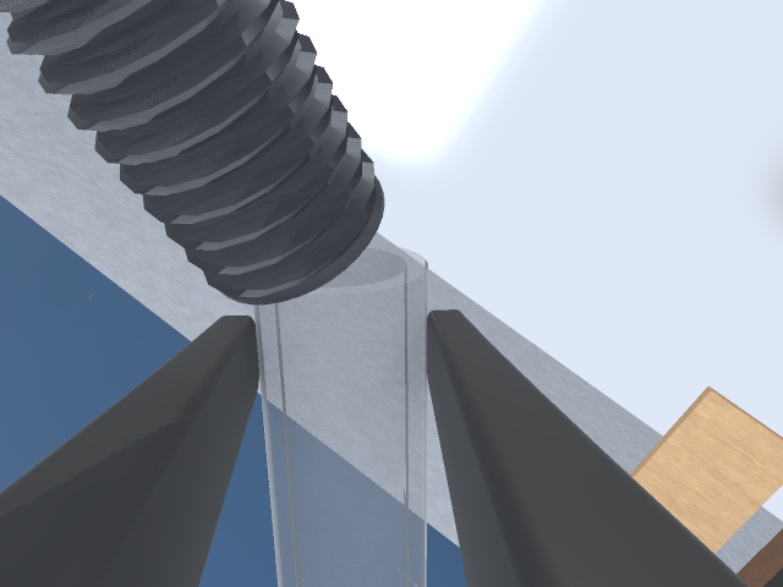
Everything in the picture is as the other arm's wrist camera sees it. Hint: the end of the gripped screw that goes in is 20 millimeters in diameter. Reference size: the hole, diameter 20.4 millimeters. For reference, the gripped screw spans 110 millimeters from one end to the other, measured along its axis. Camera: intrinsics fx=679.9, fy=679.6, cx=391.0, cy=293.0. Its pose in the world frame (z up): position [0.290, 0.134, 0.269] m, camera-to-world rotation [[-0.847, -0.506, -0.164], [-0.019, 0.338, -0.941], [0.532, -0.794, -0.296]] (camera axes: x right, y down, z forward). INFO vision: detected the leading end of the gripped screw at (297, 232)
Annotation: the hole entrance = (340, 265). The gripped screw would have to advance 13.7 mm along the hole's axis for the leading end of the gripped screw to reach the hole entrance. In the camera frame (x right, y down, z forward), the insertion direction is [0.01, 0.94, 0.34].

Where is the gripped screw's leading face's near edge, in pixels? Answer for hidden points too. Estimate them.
(315, 290)
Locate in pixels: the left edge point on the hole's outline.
(272, 268)
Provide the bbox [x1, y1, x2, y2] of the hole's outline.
[272, 247, 406, 287]
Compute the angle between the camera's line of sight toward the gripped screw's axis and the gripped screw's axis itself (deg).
55
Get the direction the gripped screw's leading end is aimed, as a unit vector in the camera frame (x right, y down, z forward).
[0.36, 0.62, 0.69]
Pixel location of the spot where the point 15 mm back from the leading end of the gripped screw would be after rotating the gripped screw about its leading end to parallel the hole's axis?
(287, 75)
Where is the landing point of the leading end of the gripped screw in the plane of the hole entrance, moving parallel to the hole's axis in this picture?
(305, 356)
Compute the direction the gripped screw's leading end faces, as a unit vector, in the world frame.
[-0.73, -0.45, -0.51]
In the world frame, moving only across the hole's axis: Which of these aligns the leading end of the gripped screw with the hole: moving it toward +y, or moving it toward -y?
-y
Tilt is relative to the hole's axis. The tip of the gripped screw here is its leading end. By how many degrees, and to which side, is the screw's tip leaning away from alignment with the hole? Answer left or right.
23 degrees, right
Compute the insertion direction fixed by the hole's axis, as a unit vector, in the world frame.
[-0.54, 0.00, -0.84]
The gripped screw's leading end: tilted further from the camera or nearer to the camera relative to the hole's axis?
Further
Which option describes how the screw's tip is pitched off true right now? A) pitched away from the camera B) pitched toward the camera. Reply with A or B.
A
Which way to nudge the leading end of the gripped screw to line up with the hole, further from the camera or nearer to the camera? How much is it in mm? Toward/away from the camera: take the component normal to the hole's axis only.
32.4 mm further
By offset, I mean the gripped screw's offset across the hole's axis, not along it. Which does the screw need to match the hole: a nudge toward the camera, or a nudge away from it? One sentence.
It needs a nudge away from the camera.
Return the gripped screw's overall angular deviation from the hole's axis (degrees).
34
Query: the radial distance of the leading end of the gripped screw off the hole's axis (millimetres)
32.8
